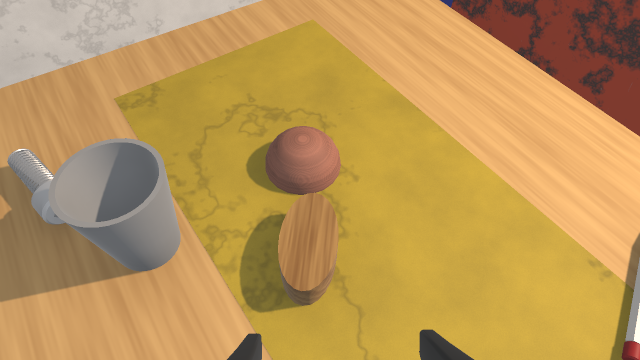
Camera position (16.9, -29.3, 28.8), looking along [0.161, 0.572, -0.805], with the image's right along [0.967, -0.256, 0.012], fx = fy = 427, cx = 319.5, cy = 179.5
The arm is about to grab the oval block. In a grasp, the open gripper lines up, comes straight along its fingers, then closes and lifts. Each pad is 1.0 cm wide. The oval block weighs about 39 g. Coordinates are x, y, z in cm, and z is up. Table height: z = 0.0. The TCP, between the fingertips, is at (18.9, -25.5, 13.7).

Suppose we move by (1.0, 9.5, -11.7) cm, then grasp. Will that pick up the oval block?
Yes
